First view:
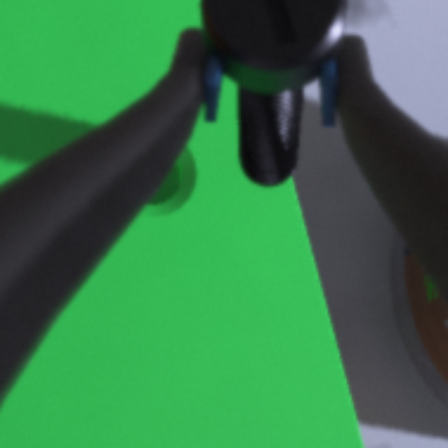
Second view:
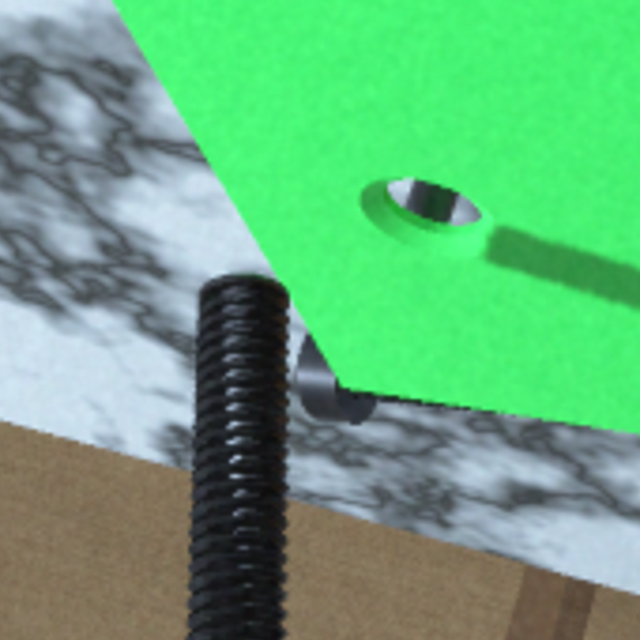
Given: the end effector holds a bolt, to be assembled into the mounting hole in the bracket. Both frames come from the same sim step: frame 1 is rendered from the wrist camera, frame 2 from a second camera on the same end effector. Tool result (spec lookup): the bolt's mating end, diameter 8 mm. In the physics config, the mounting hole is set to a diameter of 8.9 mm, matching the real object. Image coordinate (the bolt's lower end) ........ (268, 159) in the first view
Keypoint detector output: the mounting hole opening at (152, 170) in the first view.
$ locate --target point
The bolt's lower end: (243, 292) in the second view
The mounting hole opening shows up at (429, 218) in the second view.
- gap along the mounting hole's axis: 0.011 m
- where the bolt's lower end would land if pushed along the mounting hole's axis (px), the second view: (286, 178)
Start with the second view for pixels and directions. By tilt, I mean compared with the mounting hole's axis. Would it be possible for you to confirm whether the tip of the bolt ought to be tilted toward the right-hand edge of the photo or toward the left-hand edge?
It ought to be tilted toward the right-hand edge.
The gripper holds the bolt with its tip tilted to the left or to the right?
The tip is tilted to the left.
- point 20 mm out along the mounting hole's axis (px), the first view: (192, 123)
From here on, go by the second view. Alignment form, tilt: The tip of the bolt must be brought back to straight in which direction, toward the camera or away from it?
The tip must be brought back 3.3° toward the camera.
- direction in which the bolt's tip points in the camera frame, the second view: [0.00, -0.85, 0.53]
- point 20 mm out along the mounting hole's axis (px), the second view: (360, 426)
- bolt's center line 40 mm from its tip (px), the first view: (272, 41)
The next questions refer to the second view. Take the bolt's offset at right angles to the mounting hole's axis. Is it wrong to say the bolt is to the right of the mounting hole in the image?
Yes
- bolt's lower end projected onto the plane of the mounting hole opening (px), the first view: (242, 184)
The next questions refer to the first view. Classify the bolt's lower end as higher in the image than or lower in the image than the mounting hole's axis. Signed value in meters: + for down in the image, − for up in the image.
0.001
